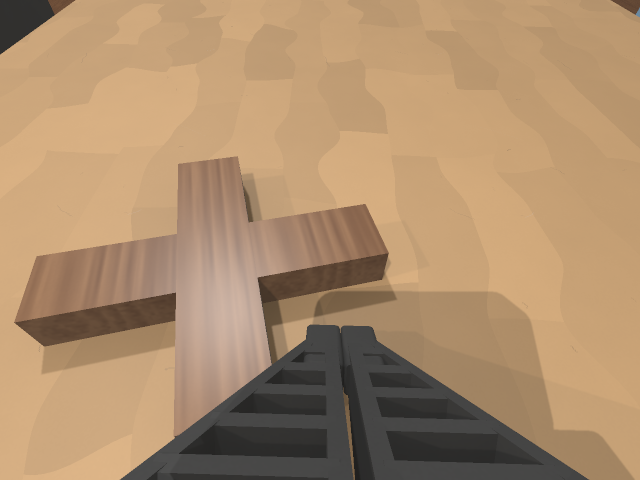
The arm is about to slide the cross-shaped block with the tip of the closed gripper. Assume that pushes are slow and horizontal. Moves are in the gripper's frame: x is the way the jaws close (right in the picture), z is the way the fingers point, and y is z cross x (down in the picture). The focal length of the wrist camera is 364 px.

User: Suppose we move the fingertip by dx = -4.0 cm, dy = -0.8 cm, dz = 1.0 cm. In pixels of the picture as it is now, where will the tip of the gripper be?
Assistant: [220, 299]

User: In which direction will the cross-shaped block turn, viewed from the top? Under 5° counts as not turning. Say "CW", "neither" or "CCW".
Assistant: CW
